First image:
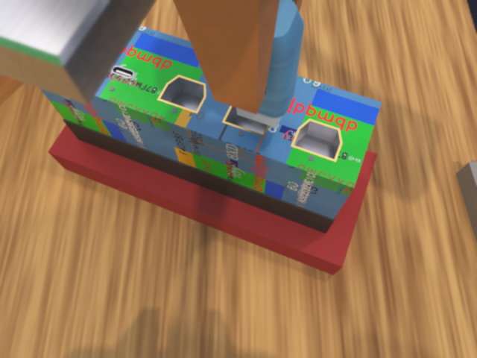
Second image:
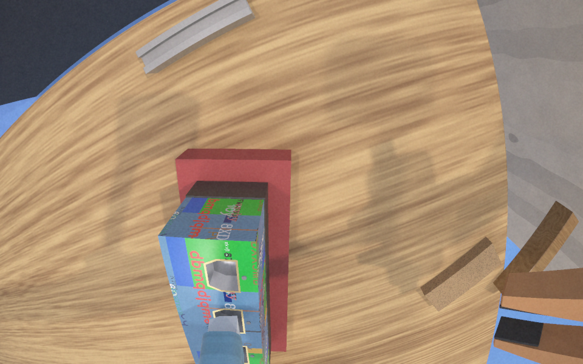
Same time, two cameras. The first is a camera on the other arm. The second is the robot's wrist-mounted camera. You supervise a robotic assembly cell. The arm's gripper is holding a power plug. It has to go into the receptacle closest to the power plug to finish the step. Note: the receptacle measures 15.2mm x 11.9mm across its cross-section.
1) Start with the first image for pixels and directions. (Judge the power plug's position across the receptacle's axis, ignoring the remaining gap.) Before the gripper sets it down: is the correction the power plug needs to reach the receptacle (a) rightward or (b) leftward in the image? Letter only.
b
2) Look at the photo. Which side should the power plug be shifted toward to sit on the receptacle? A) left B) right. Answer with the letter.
A
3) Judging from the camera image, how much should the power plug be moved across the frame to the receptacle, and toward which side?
4.6 mm toward the left
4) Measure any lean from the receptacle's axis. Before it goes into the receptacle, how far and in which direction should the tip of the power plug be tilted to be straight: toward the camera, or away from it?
6° toward the camera
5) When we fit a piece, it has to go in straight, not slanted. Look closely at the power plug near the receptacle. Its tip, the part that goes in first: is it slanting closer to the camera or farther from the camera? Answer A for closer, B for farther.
B
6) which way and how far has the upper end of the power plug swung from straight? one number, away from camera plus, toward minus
-6°
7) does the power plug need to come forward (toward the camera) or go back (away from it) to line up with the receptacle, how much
back, 1.7 mm
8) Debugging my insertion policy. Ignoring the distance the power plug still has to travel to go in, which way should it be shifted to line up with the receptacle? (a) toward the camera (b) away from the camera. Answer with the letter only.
b
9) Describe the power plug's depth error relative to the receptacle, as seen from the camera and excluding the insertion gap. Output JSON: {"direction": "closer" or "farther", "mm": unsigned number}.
{"direction": "closer", "mm": 1.7}
